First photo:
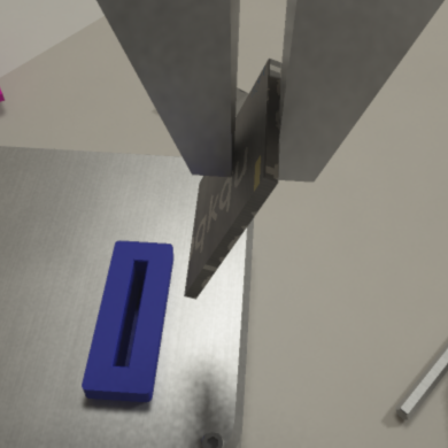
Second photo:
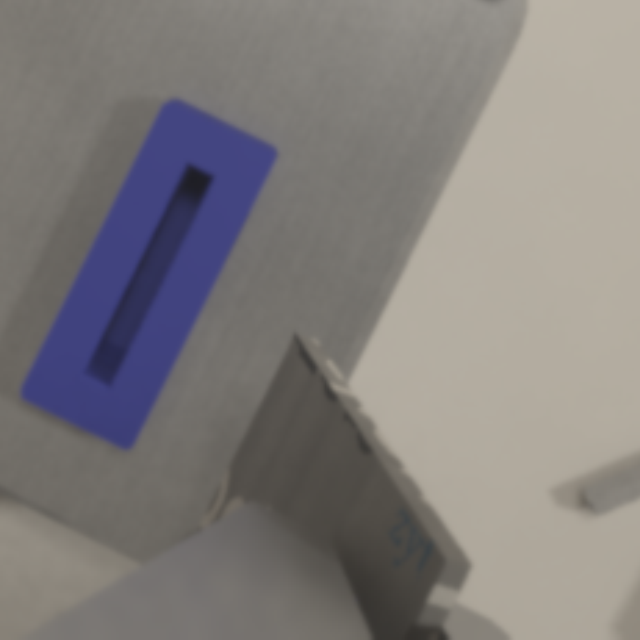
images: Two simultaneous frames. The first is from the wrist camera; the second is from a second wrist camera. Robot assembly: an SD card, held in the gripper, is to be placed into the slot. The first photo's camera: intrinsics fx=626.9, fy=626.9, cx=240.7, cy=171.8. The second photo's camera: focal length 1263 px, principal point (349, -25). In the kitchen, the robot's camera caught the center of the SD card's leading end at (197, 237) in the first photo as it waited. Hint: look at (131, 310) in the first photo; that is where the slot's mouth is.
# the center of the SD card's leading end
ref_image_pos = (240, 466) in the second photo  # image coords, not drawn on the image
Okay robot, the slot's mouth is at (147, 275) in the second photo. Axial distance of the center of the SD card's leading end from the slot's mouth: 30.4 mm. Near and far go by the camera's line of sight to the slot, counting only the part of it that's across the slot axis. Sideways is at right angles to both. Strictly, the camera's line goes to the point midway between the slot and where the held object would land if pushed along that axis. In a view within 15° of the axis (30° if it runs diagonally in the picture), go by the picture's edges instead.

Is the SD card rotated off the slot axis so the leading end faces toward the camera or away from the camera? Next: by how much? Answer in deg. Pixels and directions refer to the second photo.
toward, 1°
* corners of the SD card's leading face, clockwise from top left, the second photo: (294, 331), (316, 339), (186, 600), (164, 594)
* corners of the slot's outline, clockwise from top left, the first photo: (133, 260), (147, 261), (128, 366), (112, 365)
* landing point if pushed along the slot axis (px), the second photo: (265, 356)
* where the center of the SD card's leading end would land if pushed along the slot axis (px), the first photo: (201, 323)

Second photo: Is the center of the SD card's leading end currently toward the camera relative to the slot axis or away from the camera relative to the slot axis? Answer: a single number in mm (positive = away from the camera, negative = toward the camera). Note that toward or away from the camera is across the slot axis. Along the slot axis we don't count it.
2.9

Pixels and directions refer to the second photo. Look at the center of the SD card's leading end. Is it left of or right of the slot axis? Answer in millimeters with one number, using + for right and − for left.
15.0
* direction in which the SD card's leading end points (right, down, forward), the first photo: [-0.38, 0.61, 0.70]
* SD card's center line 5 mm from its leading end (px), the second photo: (255, 499)

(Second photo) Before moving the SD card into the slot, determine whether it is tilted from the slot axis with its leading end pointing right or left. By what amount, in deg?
left, 21°
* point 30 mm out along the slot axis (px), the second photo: (89, 360)
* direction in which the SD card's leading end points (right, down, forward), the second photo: [-0.32, -0.15, 0.94]
